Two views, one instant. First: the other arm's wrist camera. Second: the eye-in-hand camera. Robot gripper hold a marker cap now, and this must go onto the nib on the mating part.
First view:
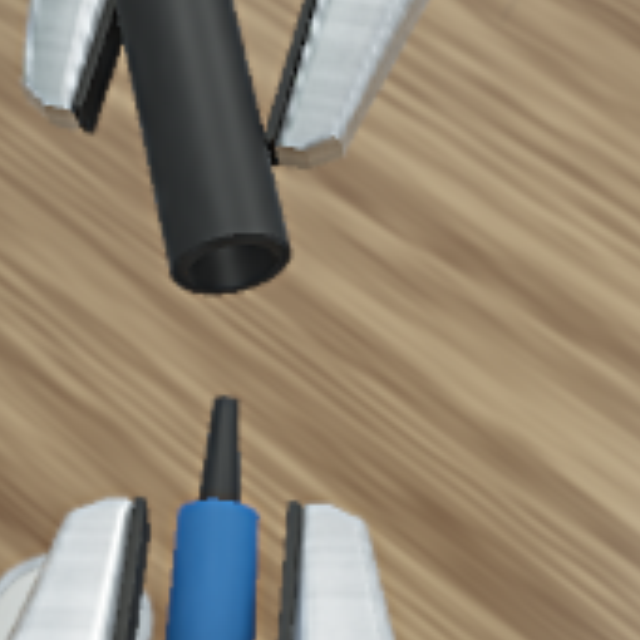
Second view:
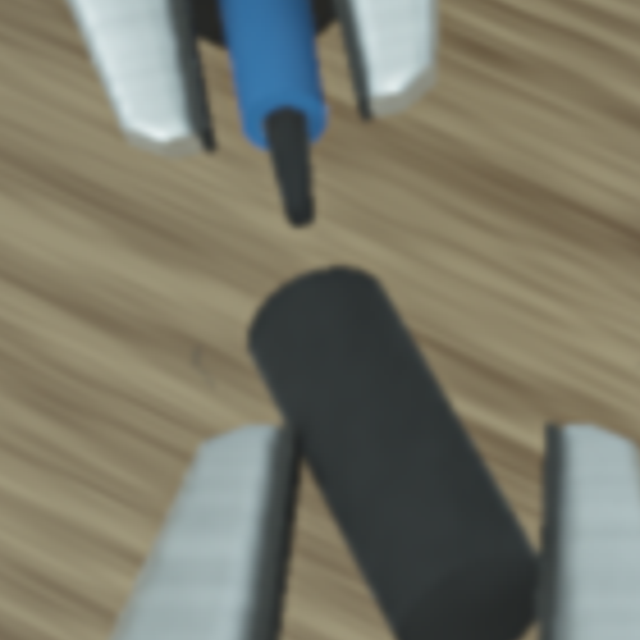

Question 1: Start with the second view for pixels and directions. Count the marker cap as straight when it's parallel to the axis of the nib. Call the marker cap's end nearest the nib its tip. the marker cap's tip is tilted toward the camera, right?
no

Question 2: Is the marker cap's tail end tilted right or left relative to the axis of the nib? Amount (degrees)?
14° right

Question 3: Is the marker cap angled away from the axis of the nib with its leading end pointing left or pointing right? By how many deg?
14° left

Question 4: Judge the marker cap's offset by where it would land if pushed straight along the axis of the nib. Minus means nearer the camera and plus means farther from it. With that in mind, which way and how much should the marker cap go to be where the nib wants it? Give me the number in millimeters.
+1.9 mm

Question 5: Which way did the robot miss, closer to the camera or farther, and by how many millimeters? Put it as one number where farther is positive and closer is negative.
-1.9 mm
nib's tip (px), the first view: (226, 401)
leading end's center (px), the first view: (232, 267)
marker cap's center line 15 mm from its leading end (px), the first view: (199, 117)
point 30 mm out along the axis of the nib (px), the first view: (246, 99)
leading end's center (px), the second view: (316, 320)
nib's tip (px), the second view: (300, 218)
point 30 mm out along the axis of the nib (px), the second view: (355, 548)
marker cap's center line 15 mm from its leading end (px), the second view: (397, 468)
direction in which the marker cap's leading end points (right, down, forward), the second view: [-0.45, -0.65, 0.61]
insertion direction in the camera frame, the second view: [-0.22, -0.75, 0.62]
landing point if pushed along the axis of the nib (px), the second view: (296, 200)
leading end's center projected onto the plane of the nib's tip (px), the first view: (223, 391)
